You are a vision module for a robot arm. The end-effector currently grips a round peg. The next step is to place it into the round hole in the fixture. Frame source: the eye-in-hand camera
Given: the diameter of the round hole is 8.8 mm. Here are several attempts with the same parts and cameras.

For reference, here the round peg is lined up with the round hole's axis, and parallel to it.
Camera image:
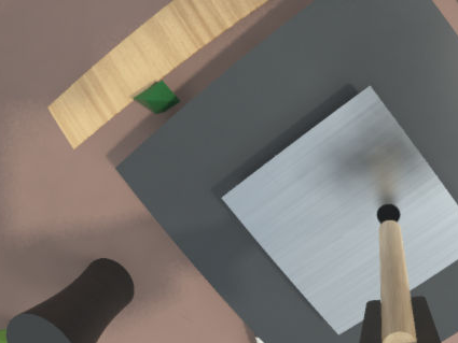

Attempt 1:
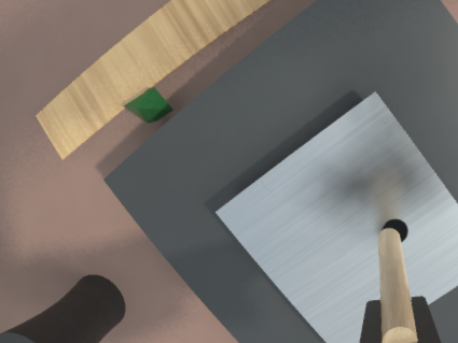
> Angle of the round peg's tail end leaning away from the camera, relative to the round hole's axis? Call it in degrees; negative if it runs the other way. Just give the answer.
-2

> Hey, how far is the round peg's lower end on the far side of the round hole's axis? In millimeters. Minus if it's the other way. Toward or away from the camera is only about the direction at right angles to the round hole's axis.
2.0

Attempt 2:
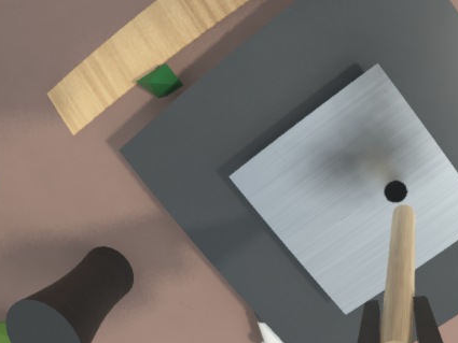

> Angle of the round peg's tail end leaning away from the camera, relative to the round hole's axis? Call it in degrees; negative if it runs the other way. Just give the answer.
5

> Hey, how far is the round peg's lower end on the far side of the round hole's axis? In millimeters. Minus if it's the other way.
2.1

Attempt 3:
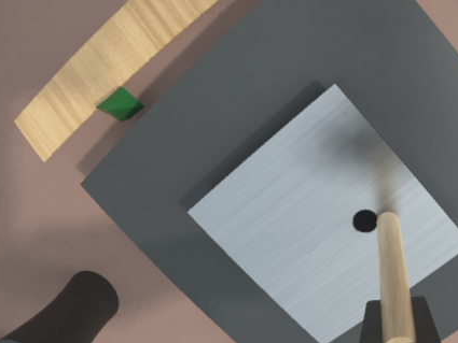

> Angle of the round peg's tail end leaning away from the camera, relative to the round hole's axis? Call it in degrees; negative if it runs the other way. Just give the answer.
0

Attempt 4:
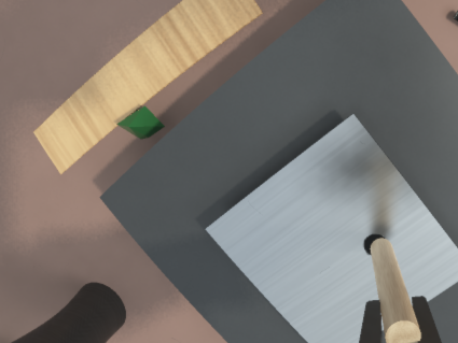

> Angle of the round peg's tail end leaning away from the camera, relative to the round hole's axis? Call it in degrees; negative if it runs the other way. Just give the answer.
-7

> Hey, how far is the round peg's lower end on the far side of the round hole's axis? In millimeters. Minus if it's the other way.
-2.0

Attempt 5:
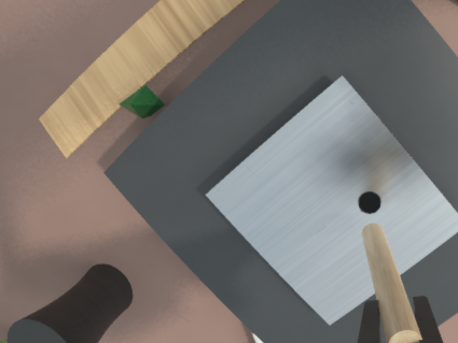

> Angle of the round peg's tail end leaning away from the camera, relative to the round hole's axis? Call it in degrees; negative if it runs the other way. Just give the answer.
-1

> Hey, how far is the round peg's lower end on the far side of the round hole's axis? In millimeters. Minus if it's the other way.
5.0

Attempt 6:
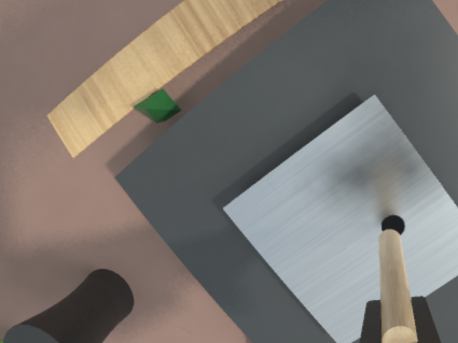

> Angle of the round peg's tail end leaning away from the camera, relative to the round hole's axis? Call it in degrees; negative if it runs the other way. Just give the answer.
-3

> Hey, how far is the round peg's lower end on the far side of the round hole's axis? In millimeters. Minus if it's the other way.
0.8
